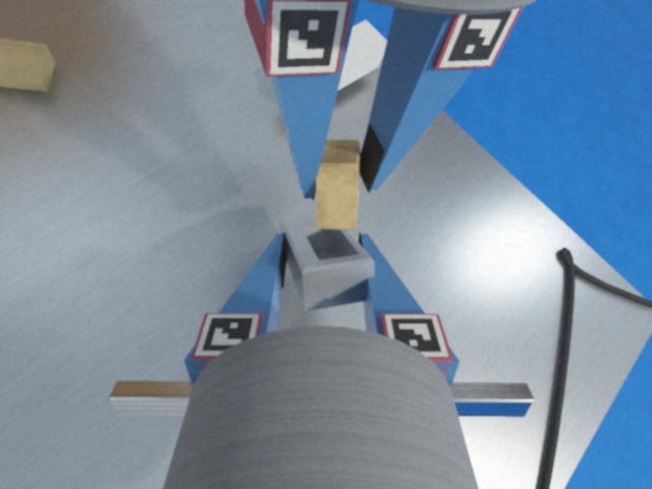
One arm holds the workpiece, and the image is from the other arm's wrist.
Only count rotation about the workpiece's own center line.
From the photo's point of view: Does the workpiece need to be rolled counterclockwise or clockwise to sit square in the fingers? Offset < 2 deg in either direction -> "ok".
counterclockwise
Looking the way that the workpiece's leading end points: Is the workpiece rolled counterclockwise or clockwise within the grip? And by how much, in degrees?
24 deg clockwise
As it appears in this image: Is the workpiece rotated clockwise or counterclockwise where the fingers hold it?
clockwise
